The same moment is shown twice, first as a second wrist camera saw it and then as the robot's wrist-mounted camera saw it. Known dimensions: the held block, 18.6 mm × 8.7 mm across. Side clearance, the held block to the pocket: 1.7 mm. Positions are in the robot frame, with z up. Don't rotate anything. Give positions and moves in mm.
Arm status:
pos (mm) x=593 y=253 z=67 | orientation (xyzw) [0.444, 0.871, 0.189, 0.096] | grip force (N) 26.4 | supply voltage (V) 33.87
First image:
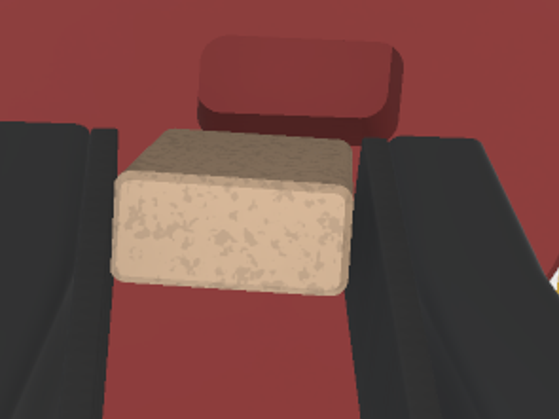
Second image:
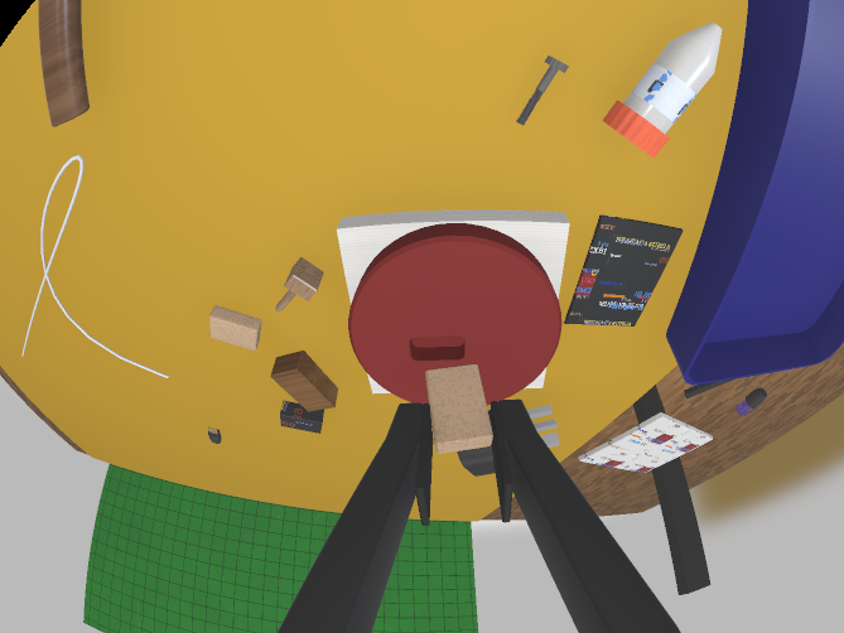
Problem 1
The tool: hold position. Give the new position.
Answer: x=593 y=253 z=67
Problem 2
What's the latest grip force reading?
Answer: 26.4 N
